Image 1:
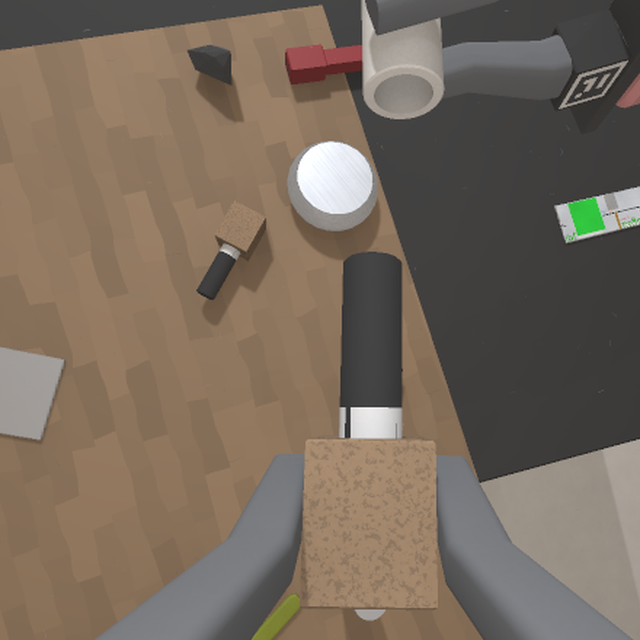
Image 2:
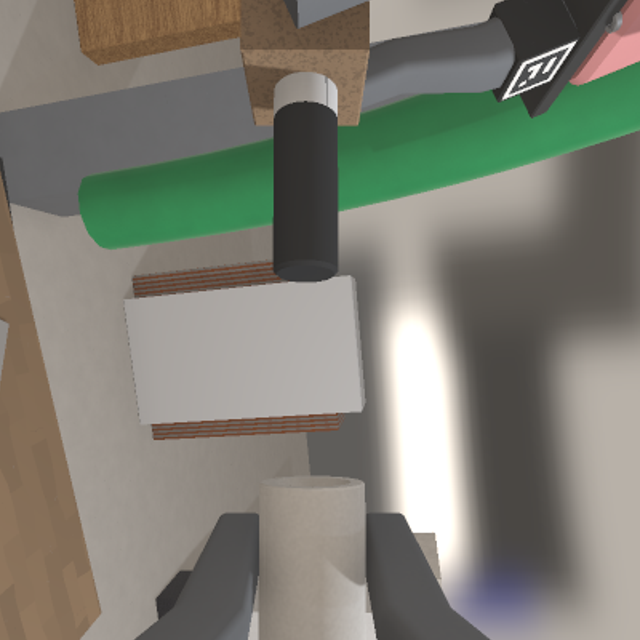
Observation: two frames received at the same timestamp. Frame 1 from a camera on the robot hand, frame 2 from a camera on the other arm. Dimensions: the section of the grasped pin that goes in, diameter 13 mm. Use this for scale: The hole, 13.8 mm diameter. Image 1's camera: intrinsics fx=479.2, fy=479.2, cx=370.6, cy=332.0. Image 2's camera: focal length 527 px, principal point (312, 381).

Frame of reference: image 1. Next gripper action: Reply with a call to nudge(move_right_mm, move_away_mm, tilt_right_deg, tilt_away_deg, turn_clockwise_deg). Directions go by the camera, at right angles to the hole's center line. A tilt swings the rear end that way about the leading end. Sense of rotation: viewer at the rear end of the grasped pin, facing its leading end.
nudge(8.0, -0.9, 2, 0, 0)
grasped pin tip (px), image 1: (372, 260)
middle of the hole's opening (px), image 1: (403, 95)
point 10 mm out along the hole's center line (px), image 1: (404, 134)
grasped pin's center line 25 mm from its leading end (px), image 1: (371, 374)
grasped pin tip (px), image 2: (305, 274)
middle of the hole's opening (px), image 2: (312, 481)
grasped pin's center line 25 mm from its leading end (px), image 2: (305, 154)
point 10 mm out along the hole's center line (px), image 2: (312, 425)
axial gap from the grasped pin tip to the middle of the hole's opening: 40 mm
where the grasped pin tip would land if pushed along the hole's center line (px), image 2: (305, 476)
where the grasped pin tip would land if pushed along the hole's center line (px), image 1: (369, 99)
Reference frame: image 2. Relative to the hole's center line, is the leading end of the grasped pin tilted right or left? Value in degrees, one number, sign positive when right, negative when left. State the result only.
0.0
